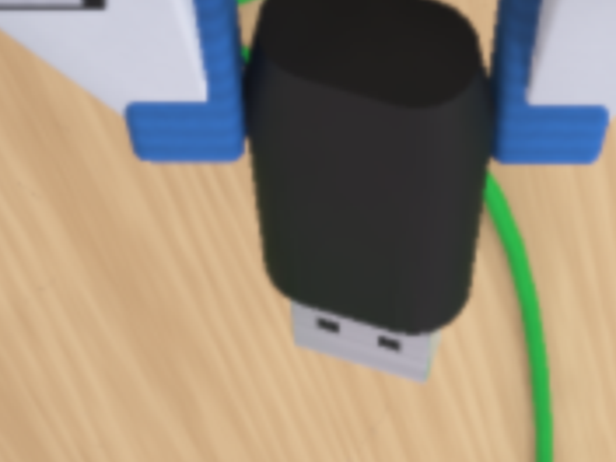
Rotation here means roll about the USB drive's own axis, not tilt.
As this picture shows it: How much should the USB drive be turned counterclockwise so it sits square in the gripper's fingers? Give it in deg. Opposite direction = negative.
18
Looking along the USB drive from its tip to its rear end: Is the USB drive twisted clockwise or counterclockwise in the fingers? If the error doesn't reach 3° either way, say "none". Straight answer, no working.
counterclockwise
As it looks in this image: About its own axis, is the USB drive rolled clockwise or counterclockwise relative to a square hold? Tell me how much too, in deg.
18° clockwise
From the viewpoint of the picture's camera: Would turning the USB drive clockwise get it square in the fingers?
no
